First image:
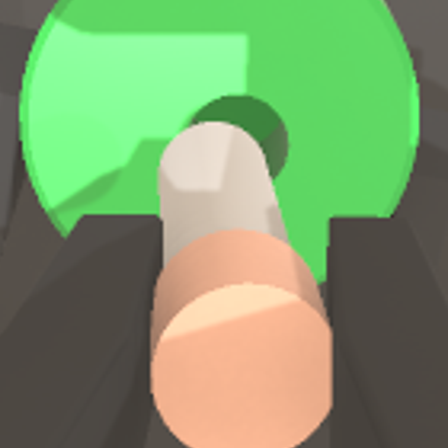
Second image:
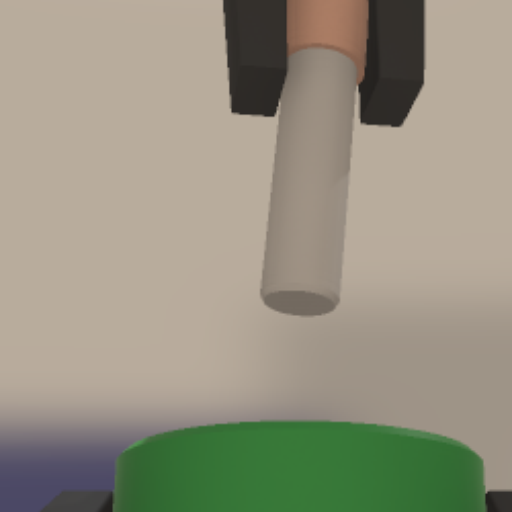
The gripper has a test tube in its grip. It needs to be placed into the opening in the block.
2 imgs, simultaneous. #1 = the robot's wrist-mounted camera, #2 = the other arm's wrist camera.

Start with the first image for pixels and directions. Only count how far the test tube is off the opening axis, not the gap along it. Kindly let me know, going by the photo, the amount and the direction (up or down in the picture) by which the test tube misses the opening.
Up, 3.5 mm
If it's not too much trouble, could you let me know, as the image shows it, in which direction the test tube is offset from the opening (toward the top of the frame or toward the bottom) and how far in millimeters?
Toward the top of the frame, 3.5 mm
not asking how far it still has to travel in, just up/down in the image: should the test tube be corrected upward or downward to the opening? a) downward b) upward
a
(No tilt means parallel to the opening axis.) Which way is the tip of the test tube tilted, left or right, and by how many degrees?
Left, 4 degrees
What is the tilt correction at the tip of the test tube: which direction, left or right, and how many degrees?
Right, 4°
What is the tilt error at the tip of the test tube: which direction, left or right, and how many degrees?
Left, 4°
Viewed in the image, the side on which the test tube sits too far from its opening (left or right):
Left
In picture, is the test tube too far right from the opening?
No
